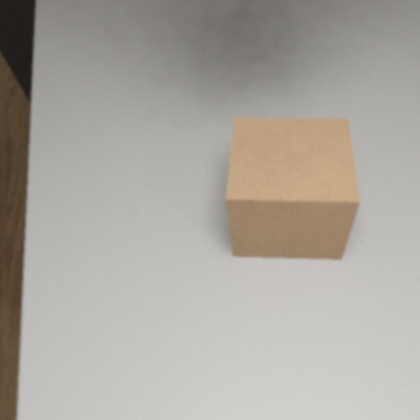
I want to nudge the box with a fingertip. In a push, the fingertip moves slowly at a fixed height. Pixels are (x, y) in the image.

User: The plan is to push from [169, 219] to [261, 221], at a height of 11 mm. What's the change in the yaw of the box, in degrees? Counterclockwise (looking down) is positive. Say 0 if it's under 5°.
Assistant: 23
